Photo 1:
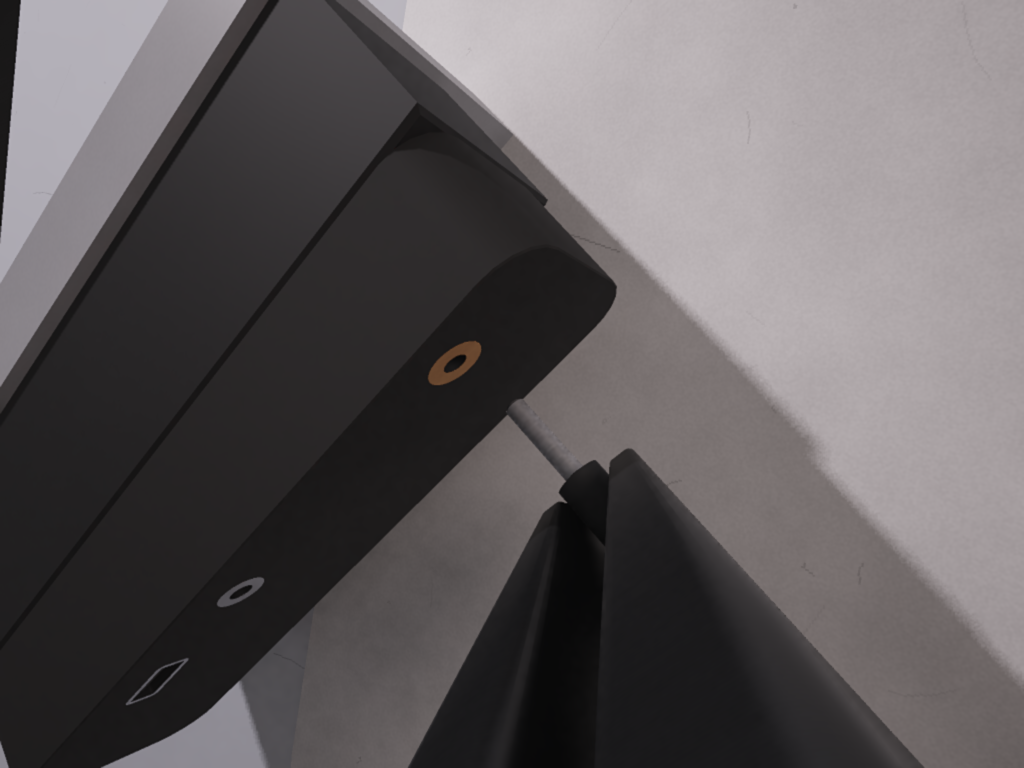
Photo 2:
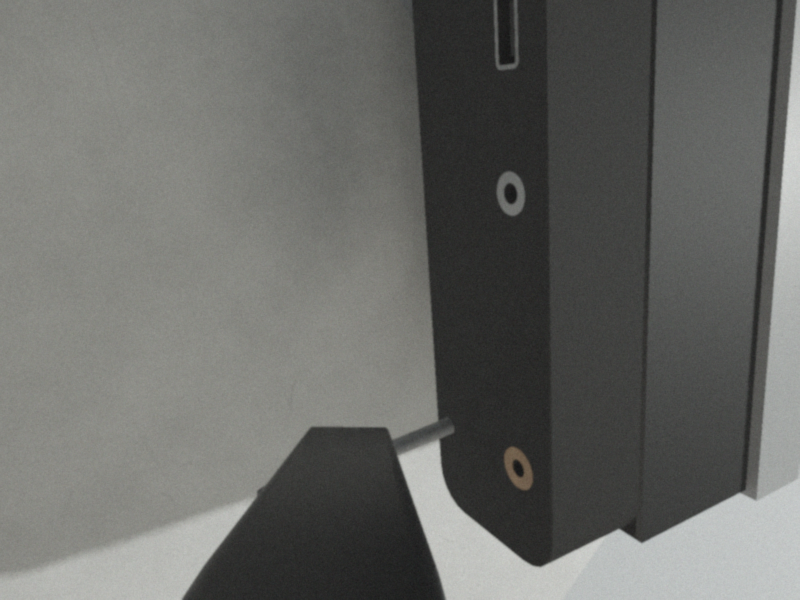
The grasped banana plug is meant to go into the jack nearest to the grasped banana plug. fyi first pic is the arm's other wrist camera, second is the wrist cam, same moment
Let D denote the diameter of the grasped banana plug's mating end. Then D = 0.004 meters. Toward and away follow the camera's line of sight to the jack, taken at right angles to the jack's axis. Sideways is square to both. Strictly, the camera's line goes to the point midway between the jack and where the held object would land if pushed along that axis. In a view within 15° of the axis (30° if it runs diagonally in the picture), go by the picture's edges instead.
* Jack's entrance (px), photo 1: (455, 363)
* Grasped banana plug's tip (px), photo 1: (513, 404)
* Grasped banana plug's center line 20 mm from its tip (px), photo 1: (585, 485)
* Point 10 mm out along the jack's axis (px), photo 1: (491, 411)
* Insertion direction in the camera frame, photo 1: [-0.58, -0.73, 0.35]
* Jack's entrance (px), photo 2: (518, 468)
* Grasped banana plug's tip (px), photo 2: (451, 424)
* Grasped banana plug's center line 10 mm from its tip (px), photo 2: (416, 438)
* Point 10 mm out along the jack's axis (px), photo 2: (482, 482)
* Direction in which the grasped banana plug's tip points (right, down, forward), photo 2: [0.86, -0.26, 0.44]
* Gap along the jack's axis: 4.0 mm
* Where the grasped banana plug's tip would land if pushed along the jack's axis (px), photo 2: (465, 419)
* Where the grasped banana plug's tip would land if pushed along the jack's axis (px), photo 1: (500, 388)

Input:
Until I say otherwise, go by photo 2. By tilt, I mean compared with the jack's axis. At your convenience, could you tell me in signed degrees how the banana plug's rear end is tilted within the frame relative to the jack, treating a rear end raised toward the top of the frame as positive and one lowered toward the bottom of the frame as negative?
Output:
-3.2°

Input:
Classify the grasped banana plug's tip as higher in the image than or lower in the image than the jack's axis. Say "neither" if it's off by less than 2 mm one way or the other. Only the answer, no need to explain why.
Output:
Higher

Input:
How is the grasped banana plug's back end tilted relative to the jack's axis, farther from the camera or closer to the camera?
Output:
Farther

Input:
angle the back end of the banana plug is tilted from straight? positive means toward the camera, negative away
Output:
-2.0°

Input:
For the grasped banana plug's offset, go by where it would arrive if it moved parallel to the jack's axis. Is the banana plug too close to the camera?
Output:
No.
